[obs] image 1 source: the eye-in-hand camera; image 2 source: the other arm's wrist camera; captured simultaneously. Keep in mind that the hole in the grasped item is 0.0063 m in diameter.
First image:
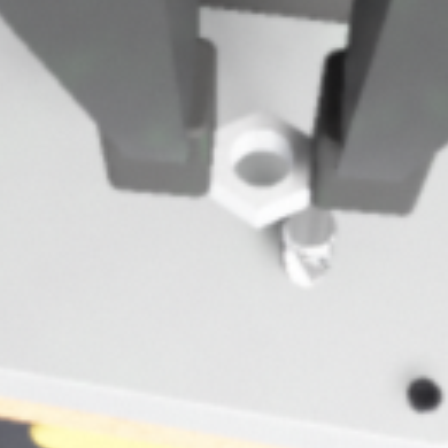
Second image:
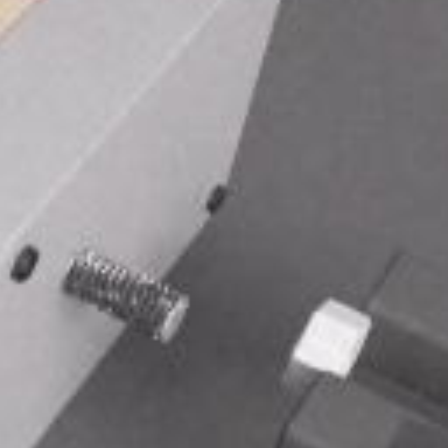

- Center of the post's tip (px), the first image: [310, 226]
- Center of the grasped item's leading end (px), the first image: [261, 177]
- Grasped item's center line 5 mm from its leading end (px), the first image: [261, 159]
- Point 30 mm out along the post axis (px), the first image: [328, 119]
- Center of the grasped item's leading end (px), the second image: [303, 342]
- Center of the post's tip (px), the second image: [176, 320]
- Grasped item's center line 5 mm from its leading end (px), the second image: [347, 363]
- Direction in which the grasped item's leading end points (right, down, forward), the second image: [-0.82, -0.42, 0.39]
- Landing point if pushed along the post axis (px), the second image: [198, 290]
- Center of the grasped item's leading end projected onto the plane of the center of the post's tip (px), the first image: [258, 217]
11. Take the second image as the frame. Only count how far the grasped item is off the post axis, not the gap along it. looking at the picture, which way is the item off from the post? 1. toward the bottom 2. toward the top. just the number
2
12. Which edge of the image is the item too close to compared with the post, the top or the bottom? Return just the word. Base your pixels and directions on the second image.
top
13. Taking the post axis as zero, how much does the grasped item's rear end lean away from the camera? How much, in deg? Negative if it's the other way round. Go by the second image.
0
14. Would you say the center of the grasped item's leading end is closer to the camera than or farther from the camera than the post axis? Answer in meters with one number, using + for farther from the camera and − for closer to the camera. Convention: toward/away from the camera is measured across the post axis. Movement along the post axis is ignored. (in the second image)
0.0042
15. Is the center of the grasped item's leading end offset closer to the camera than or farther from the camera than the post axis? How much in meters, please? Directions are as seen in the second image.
Farther, 0.0042 m
